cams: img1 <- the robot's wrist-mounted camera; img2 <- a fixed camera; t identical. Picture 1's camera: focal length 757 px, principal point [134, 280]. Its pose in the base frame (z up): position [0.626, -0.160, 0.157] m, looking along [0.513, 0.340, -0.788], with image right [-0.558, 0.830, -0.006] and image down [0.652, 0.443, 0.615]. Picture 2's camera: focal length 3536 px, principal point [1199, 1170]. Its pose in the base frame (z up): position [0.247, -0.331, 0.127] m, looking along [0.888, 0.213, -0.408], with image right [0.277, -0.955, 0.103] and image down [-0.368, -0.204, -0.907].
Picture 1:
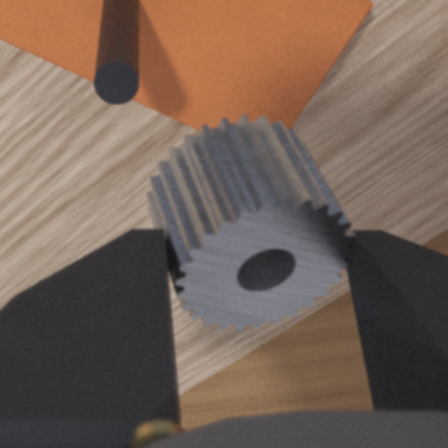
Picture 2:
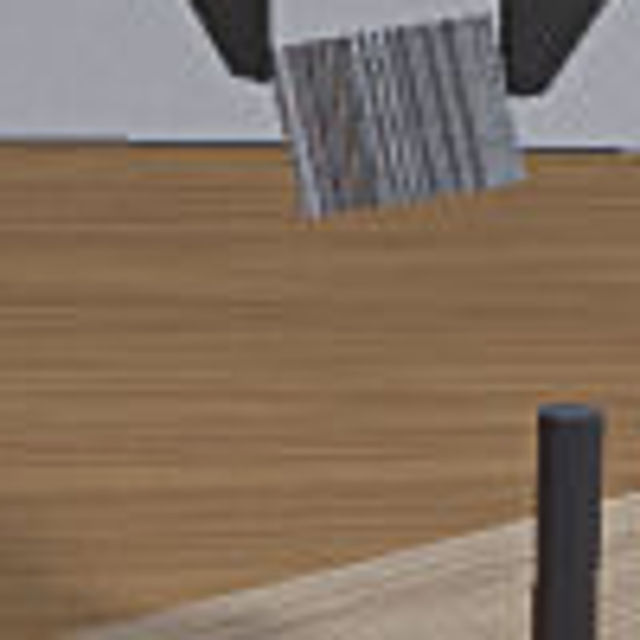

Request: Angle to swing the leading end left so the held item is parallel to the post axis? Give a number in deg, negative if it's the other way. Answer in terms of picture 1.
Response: -11
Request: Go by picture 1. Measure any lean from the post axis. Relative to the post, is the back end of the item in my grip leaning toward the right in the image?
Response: Yes
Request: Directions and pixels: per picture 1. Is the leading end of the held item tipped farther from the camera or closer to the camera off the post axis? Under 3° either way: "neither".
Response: closer
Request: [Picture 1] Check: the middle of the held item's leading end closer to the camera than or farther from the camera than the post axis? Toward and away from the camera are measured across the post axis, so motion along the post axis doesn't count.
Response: farther
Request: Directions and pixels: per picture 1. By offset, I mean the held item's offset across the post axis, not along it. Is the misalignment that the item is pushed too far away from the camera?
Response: Yes
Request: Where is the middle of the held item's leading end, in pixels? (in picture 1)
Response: [228, 185]
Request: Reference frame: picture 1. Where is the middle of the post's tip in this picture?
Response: [116, 83]
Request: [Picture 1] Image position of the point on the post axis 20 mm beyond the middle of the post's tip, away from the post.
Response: [113, 130]
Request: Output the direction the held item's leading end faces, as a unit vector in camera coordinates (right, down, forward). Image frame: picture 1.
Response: [-0.21, -0.72, 0.66]
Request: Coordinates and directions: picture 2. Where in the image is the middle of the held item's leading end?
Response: [414, 197]
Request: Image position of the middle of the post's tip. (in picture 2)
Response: [571, 411]
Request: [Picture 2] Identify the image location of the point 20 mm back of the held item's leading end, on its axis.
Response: [379, 38]
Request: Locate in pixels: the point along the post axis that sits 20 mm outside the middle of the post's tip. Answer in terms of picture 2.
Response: [576, 259]
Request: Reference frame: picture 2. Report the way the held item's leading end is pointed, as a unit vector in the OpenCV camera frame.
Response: [0.15, 0.94, 0.32]
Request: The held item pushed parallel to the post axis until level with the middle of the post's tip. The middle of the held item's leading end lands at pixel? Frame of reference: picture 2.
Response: [412, 392]
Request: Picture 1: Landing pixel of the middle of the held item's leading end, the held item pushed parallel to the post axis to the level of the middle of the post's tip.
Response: [216, 119]
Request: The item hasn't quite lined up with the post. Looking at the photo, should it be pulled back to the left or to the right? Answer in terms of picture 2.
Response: It should be pulled back to the right.
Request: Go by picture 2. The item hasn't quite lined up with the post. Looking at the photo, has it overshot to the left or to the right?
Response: It has overshot to the left.
